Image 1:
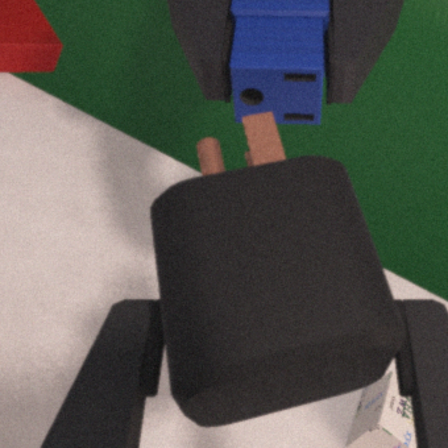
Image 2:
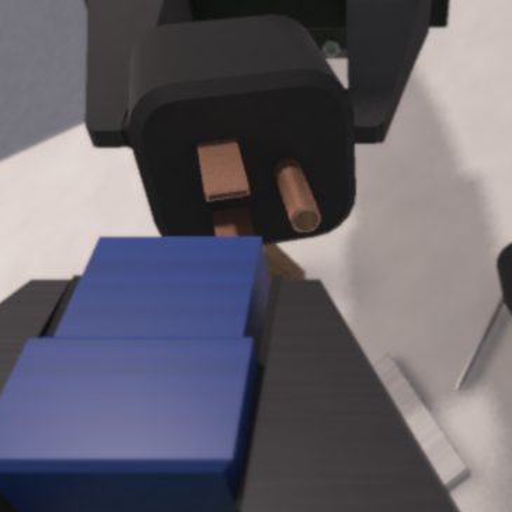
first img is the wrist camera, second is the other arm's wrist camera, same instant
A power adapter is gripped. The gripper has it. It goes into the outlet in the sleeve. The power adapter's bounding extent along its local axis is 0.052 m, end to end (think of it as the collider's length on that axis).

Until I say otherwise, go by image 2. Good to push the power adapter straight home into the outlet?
Not yet. Tilt the power adapter's back end 13° to the right and 11° toward the viewer, pivoting on its tip. Shift the power adapter 8 mm to the left and 3 mm away from the viewer. Then push it straight in.
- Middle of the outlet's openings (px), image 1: [277, 97]
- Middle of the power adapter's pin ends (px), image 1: [234, 137]
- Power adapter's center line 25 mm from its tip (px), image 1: [258, 240]
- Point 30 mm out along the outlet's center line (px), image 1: [270, 204]
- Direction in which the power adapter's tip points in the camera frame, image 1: [-0.24, -0.78, 0.58]
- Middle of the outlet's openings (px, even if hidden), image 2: [196, 285]
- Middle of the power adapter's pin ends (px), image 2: [268, 226]
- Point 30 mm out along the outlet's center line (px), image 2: [229, 164]
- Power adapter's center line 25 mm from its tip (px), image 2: [248, 154]
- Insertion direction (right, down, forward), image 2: [0.00, 0.75, -0.66]
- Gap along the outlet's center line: 13 mm
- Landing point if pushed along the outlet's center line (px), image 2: [258, 285]
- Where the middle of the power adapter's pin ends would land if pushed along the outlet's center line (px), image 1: [239, 96]
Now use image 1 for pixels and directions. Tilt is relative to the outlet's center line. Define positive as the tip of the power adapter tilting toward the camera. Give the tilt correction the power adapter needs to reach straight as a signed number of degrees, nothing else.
-4
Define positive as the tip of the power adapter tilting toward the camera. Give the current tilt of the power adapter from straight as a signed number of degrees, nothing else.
4
